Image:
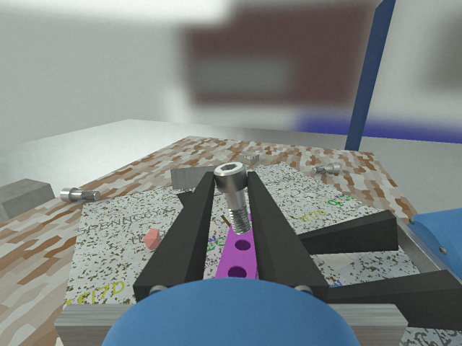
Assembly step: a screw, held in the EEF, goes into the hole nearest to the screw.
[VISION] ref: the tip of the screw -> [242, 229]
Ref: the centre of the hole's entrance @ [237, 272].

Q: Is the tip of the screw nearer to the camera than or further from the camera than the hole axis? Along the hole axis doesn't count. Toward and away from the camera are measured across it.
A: further

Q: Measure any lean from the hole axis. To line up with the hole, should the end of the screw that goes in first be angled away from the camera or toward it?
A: away

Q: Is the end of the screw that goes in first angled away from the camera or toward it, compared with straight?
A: toward
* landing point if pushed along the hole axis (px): [241, 268]
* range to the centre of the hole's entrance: 22.0 cm

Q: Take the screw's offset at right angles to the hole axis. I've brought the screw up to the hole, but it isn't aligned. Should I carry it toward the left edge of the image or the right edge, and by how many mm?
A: The left edge, 3.6 mm

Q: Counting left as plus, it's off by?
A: -3.6 mm
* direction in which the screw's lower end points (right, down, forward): [0.20, 0.92, 0.35]
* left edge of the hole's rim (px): [227, 272]
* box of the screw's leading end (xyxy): [234, 224, 250, 234]
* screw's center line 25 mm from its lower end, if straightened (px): [242, 204]
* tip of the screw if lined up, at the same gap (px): [237, 233]
